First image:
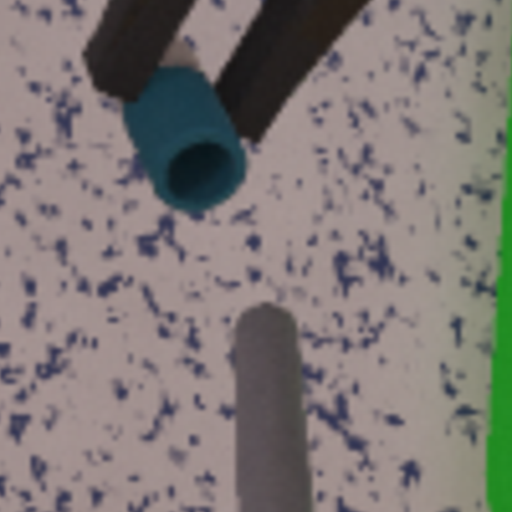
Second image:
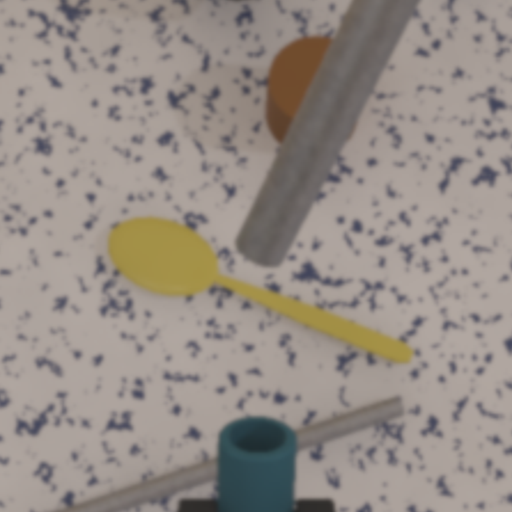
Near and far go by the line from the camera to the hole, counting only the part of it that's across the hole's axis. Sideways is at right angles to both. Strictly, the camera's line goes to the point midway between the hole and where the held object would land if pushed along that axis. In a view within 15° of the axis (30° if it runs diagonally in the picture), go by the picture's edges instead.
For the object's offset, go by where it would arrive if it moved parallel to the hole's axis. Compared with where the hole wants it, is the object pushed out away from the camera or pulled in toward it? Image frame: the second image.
Pushed out

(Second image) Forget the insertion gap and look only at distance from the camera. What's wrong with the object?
Too far from the camera.

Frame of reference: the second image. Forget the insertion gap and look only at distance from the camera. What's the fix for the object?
Move it toward the camera.

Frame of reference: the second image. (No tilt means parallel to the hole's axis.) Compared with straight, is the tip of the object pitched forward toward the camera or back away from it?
The tip is pitched back away from the camera.

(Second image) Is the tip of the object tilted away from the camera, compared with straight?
Yes

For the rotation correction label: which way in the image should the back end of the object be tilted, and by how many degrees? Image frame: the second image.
Left, 22°

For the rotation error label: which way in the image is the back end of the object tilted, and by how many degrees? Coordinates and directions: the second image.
Right, 22°
